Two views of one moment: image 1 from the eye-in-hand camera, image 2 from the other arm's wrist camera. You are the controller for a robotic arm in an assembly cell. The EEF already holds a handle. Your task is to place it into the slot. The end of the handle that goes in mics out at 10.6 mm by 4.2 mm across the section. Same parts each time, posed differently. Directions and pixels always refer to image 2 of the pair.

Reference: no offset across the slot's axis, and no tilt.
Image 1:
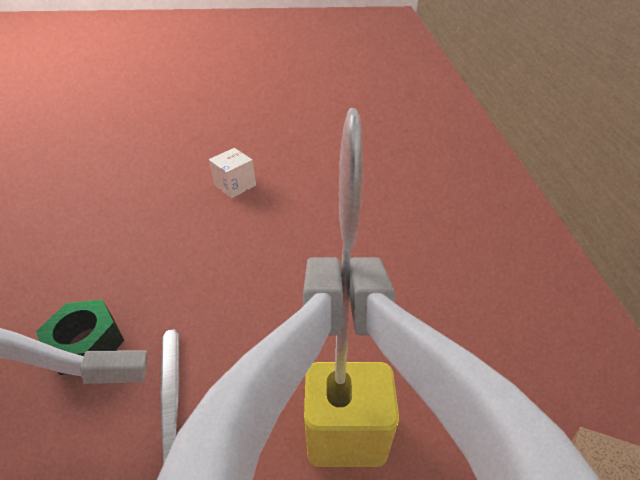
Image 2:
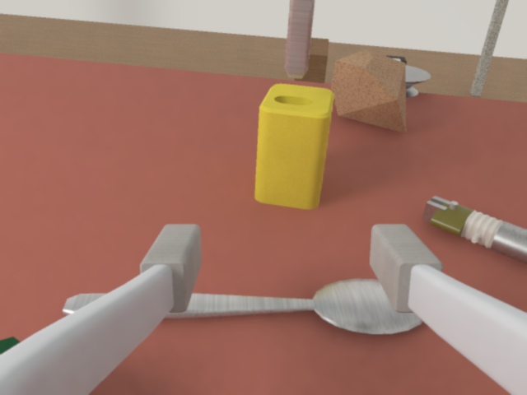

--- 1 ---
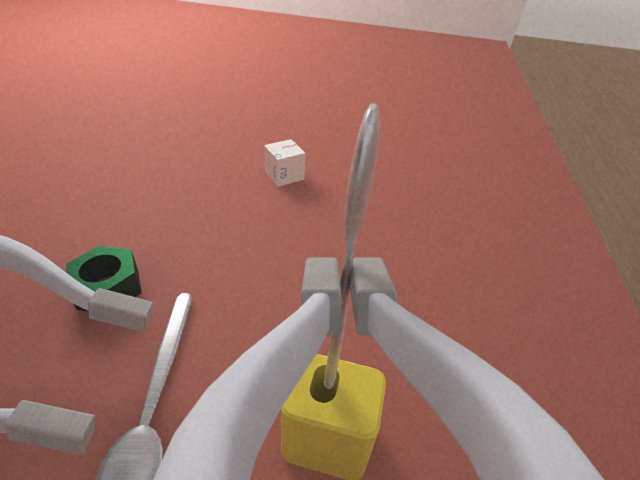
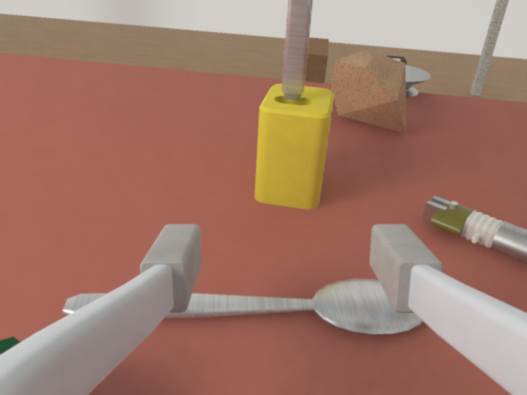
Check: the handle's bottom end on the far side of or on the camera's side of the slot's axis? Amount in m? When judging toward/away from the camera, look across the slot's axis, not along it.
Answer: Far side, 0.002 m
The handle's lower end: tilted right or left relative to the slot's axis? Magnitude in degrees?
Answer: Right, 0.2°
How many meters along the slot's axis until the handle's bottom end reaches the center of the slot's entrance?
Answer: 0.000 m

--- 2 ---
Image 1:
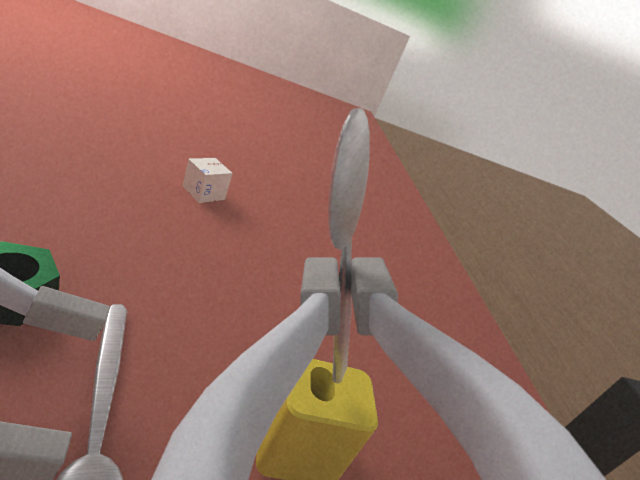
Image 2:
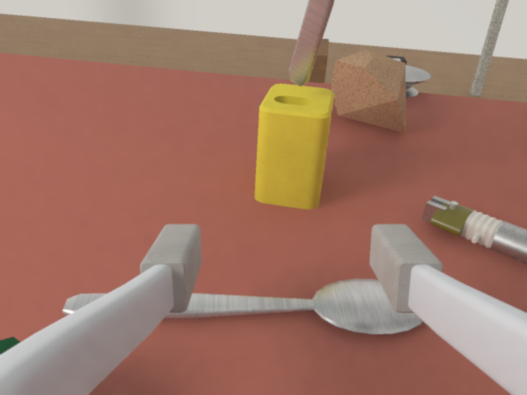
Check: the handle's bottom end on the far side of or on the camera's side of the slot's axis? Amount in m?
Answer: Far side, 0.005 m
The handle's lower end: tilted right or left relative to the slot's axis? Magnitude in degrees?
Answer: Left, 9.3°
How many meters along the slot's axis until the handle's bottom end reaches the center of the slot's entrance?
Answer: 0.007 m

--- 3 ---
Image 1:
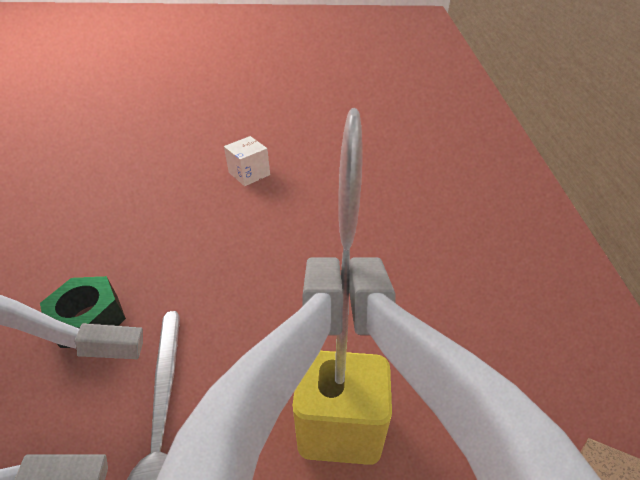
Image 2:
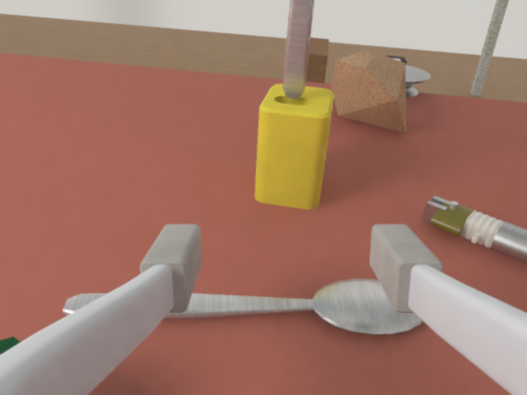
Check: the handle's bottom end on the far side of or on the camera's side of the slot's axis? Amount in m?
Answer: Far side, 0.004 m
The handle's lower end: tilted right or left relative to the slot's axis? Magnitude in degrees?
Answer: Left, 0.4°
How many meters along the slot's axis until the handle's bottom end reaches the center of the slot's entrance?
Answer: 0.000 m
